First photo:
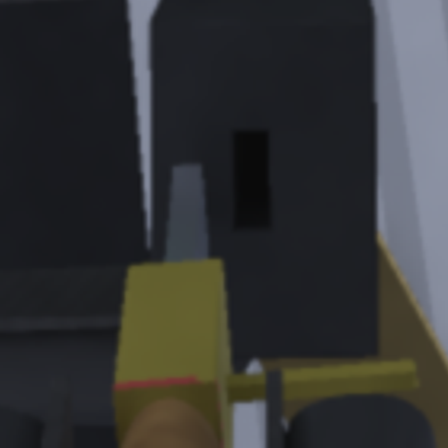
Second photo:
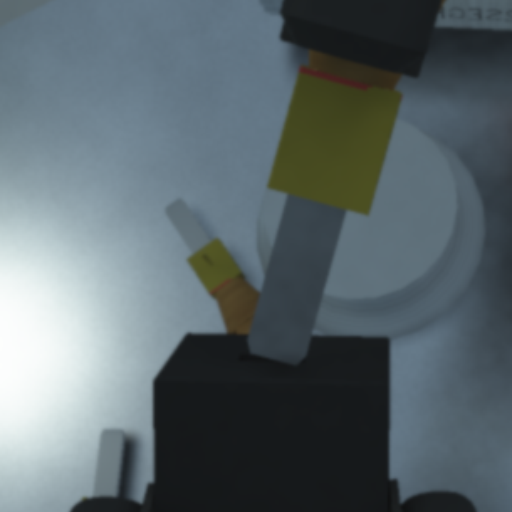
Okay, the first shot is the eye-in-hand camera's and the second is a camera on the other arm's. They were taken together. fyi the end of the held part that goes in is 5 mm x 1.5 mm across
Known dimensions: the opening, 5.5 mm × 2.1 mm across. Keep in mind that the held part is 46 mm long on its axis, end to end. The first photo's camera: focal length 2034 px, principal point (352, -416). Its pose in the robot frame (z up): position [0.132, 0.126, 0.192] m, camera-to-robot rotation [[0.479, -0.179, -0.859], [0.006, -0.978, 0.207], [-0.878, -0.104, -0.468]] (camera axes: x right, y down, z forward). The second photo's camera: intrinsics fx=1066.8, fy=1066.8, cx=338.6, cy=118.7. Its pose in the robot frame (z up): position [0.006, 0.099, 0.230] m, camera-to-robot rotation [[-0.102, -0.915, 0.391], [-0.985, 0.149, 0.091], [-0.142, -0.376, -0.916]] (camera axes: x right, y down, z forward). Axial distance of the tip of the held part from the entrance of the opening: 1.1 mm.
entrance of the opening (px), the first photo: (251, 181)
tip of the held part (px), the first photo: (191, 196)
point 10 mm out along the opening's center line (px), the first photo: (246, 228)
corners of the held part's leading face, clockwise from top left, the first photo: (178, 165), (199, 164), (204, 227), (183, 228)
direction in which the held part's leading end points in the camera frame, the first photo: [-0.04, -0.22, 0.98]
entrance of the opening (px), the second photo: (272, 357)
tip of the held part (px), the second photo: (273, 357)
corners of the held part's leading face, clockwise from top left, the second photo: (251, 348), (296, 361), (296, 365), (250, 353)
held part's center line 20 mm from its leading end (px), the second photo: (337, 126)
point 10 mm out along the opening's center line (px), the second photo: (272, 243)
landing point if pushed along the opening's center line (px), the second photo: (273, 369)
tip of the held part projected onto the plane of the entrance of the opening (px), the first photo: (192, 191)
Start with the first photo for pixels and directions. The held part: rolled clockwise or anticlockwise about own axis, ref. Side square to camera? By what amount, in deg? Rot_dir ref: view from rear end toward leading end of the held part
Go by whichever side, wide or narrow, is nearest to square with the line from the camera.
anticlockwise, 8°
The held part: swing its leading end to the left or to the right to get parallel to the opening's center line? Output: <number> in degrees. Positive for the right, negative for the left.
1
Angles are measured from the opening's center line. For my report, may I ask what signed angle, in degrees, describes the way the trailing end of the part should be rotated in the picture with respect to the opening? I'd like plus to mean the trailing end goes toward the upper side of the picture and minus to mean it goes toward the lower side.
+15°
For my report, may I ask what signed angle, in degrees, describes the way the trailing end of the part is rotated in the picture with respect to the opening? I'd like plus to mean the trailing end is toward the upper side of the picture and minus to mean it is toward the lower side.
-15°
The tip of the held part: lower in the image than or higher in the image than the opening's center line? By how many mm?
lower, 1 mm
